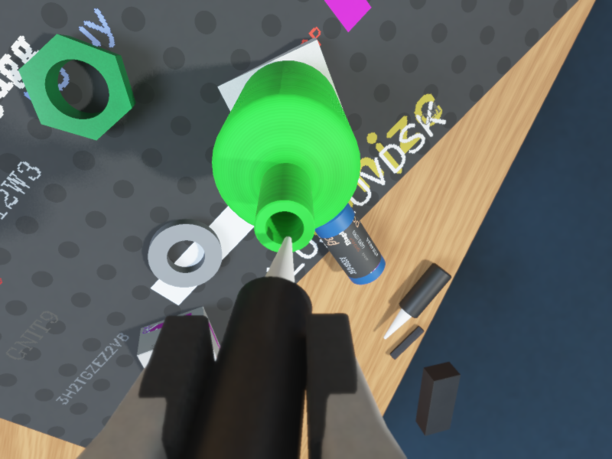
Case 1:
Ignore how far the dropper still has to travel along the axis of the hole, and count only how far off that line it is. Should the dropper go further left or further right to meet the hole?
left
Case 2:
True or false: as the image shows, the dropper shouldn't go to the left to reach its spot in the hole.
False
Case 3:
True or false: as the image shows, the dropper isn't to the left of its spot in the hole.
True
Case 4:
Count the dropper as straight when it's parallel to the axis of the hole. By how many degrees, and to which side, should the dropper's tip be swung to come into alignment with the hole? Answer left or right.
5.6 degrees, left
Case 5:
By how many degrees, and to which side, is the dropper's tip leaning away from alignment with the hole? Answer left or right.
5.6 degrees, right
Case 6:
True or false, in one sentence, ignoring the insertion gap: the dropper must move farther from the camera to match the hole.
False, it must not move farther from the camera.
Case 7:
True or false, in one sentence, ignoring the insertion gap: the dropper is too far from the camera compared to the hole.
True, it is too far from the camera.
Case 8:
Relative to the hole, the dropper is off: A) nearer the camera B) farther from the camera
B
